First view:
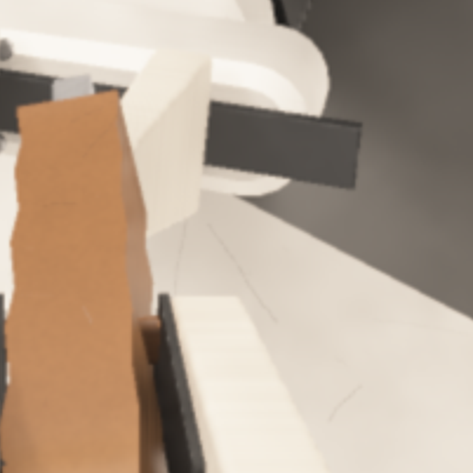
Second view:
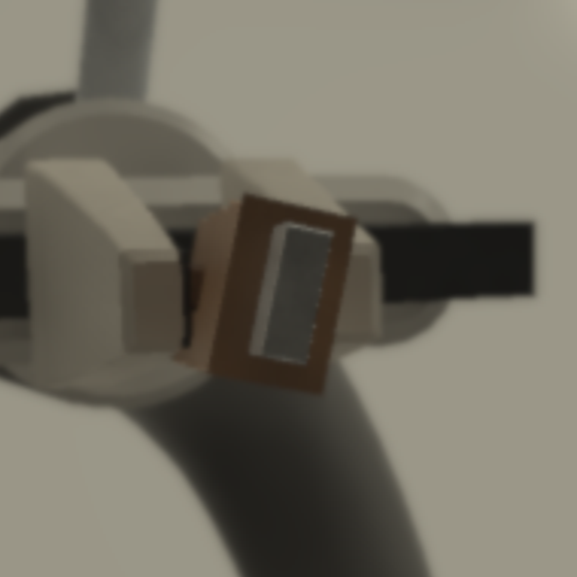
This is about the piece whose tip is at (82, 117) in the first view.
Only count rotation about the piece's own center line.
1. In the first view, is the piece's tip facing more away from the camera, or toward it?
away

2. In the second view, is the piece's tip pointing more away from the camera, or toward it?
toward

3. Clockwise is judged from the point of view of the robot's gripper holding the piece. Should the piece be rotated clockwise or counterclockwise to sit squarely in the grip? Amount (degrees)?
clockwise, 14.0°
